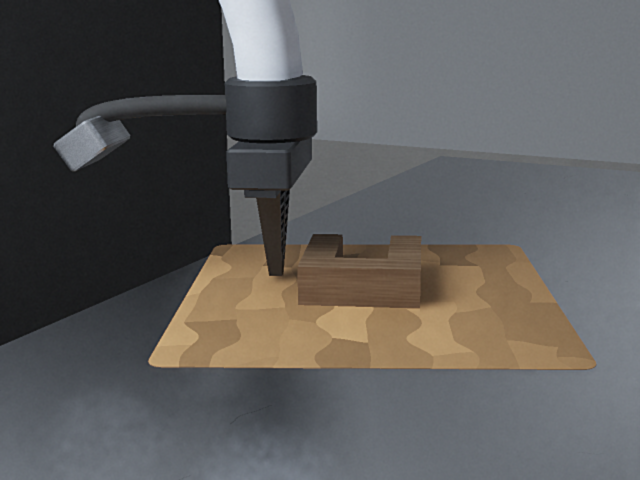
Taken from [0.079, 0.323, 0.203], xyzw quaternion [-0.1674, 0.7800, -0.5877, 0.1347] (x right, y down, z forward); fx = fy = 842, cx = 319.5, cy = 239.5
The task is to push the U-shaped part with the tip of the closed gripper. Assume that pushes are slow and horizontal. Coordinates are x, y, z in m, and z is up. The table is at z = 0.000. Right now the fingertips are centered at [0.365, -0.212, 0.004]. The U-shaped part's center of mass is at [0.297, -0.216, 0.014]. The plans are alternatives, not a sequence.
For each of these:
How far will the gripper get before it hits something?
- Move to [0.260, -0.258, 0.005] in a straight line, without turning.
About 0.019 m
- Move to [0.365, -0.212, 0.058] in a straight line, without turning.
All the way
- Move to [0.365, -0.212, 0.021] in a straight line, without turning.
All the way
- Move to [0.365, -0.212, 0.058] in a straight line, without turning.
All the way
